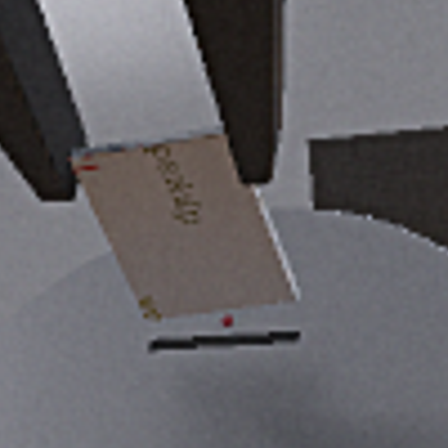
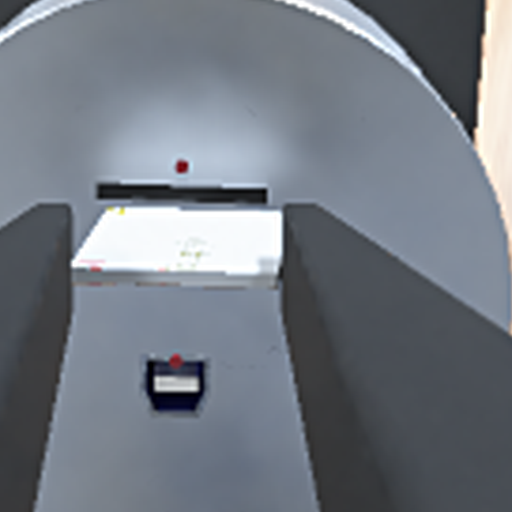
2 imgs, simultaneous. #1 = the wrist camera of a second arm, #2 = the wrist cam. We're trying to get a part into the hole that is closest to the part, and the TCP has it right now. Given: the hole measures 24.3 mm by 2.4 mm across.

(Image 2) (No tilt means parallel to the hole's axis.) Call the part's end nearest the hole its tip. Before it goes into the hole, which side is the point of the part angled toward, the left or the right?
It's angled toward the right.

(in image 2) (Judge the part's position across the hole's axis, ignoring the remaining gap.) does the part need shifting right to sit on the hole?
no

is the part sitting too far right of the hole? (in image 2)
yes

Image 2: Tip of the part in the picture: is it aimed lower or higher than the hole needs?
lower

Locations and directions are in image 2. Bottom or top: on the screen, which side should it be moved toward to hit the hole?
top

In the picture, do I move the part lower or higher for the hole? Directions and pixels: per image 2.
Move it higher in the picture.
